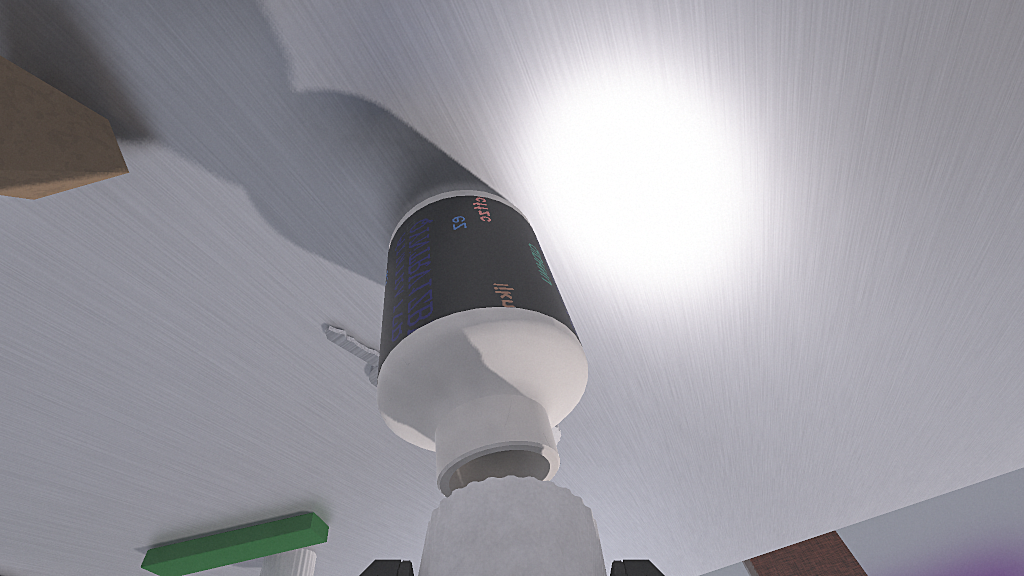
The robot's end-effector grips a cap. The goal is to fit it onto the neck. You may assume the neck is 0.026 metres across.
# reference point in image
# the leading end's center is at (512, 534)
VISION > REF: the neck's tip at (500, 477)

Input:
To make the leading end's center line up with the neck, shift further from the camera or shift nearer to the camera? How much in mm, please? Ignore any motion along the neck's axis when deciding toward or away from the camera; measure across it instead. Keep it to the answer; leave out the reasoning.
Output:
1 mm nearer
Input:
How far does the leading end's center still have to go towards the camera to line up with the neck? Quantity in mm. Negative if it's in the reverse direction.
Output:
1
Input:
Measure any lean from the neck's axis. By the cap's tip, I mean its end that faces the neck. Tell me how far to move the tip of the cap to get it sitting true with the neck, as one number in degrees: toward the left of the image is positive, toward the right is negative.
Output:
9°
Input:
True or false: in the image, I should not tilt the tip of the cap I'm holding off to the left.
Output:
False
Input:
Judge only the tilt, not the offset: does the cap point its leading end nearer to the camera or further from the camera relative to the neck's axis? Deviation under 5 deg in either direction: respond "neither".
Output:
Further
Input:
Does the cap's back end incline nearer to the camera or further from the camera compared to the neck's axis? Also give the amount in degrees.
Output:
15 deg nearer
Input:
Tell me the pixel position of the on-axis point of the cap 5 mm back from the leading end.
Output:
(512, 562)
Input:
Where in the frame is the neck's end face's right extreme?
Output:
(558, 465)
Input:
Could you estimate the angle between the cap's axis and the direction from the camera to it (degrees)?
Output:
57
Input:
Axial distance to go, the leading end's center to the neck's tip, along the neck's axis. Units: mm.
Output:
11 mm
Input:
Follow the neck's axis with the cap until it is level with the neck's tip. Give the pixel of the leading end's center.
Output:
(503, 479)
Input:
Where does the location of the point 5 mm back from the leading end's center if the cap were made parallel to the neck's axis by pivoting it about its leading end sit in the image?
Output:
(517, 564)
